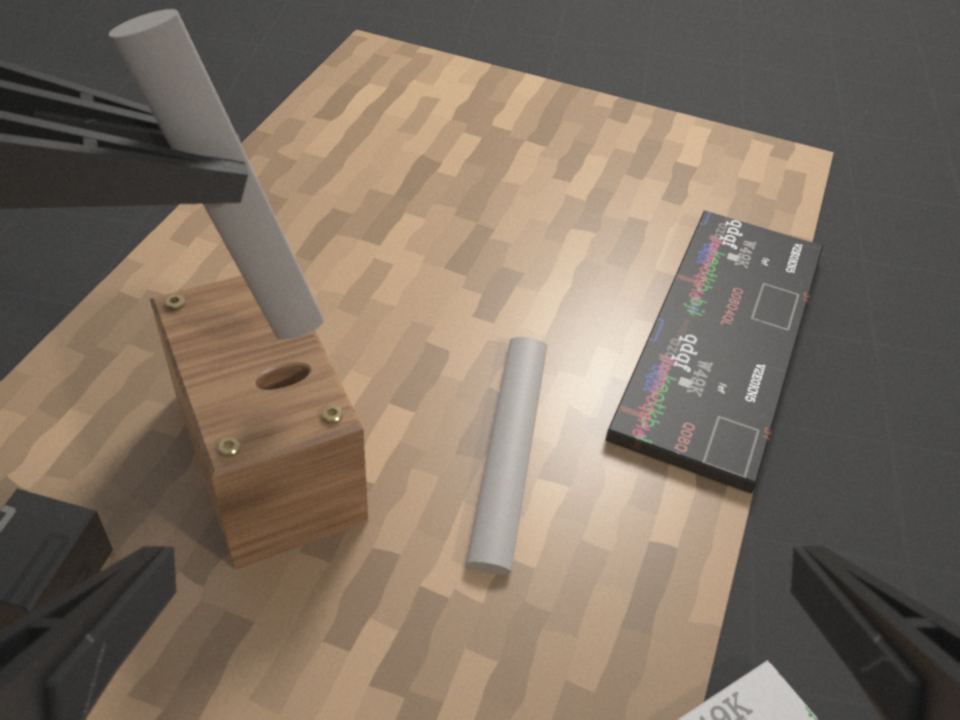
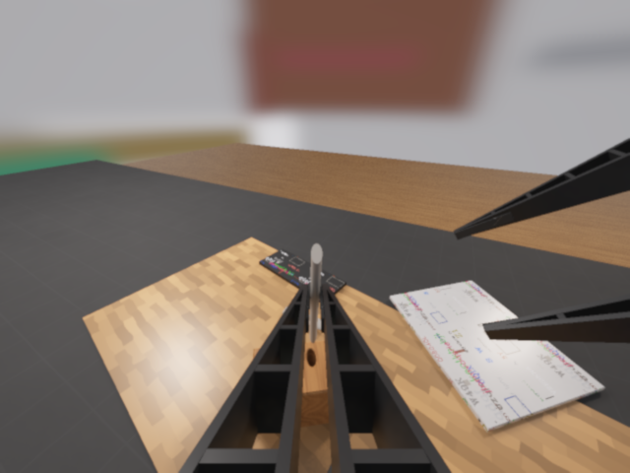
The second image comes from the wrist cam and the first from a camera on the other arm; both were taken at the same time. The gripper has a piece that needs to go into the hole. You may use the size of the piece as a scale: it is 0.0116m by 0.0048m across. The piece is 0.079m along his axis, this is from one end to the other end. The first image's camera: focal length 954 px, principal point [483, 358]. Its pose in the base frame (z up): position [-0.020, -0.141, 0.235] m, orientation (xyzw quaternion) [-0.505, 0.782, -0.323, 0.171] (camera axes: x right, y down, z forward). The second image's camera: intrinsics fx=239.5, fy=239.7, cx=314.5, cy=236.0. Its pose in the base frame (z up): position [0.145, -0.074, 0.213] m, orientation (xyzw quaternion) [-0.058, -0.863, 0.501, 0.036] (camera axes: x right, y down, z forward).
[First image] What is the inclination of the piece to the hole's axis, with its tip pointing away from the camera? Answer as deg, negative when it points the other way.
2
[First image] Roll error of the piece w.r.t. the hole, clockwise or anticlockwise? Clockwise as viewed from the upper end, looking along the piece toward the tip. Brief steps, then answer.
Across its tip, its midline runs from [276, 336] to [323, 319]
Matched to the hole, that would run from [277, 339] to [322, 317]
So it's rolled about 8° clockwise
Final answer: clockwise
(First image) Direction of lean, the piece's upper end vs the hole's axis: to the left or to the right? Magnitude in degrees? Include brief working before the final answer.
Tip at [300, 328]
50 mm back along its center line: [214, 160]
If it were straight, that would be at [278, 142]
The difference has a component of 66.2 px to the left
At about 5.47 px/mm, that's 66.2 / 5.47 = 12.1 mm
Its upper end leans asin(12.1 / 50) = 14° that way, so its tip points to the right
Final answer: 14° left
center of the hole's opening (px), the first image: [282, 376]
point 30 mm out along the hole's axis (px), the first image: [269, 283]
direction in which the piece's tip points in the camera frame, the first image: [0.17, 0.60, 0.78]
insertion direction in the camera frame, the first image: [-0.06, 0.68, 0.73]
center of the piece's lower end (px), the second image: [313, 334]
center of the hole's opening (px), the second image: [311, 357]
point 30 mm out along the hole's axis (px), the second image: [311, 326]
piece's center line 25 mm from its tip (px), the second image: [313, 315]
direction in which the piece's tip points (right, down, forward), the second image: [-0.02, 0.72, 0.69]
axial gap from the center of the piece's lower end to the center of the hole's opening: 16.1 mm
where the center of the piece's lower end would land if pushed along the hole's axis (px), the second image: [313, 349]
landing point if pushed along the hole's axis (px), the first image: [305, 375]
